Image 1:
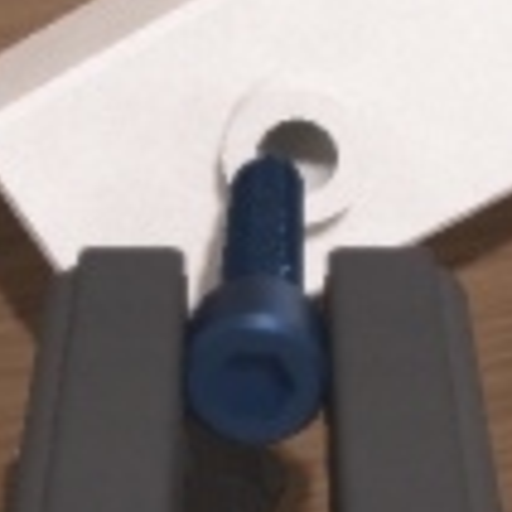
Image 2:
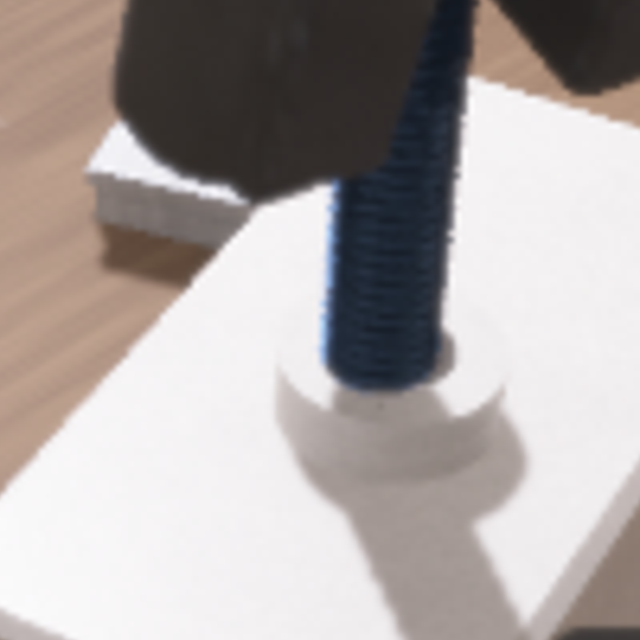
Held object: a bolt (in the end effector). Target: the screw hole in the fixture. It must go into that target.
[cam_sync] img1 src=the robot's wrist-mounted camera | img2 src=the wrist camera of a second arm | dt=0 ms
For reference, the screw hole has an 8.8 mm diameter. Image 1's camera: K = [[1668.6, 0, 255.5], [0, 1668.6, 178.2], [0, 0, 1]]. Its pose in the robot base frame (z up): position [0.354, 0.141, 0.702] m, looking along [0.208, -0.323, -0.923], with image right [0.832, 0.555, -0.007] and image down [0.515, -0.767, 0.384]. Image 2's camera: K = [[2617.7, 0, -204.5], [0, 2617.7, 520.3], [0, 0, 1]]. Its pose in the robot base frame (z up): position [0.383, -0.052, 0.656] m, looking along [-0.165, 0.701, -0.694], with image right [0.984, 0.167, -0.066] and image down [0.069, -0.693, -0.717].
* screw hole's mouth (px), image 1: (296, 157)
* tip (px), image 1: (267, 188)
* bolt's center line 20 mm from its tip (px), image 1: (262, 271)
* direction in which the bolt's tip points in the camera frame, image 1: [0.03, -0.39, 0.92]
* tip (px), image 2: (378, 358)
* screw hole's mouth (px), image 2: (392, 349)
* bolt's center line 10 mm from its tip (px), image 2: (388, 240)
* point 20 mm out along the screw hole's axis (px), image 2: (421, 105)
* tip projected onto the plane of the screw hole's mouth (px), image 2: (375, 384)
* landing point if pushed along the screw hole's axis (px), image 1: (267, 179)
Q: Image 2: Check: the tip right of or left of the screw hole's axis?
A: left
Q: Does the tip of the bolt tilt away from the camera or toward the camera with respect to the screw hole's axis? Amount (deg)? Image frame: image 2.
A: away, 1°
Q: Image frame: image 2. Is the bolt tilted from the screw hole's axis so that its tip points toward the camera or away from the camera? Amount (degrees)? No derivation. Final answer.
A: away, 1°
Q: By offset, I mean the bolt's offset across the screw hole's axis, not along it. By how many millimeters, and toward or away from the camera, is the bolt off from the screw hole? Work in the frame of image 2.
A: 3.9 mm toward the camera.
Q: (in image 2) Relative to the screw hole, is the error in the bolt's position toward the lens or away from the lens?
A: Toward the lens
